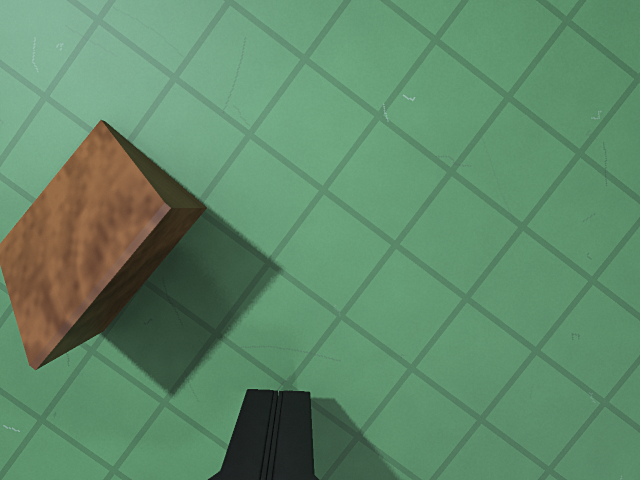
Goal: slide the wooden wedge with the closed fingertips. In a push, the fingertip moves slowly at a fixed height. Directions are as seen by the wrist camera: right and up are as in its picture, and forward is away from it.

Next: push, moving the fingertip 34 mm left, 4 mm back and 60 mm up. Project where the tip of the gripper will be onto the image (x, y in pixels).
(165, 209)

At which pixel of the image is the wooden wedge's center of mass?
(100, 243)

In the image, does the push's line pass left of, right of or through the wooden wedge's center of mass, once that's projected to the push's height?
Right of it

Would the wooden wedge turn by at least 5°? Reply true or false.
true

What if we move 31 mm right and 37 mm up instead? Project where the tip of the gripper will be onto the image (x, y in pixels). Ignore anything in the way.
(378, 286)

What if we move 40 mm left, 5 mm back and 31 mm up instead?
(143, 305)
